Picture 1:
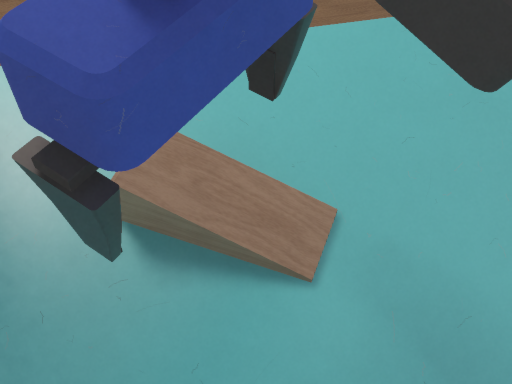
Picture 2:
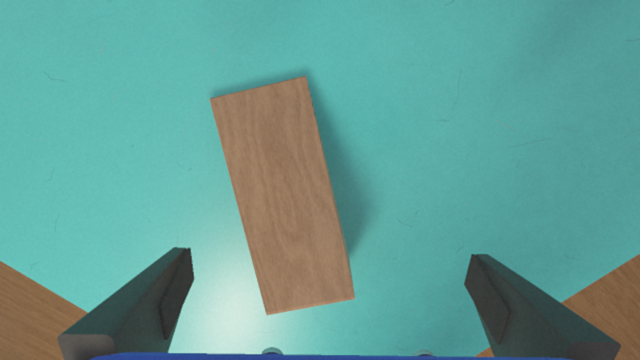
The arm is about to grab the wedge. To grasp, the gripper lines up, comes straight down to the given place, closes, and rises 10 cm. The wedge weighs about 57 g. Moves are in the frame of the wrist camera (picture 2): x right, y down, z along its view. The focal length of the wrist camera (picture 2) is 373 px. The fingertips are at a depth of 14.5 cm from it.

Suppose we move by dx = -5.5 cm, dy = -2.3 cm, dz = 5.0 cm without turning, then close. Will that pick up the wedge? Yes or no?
No
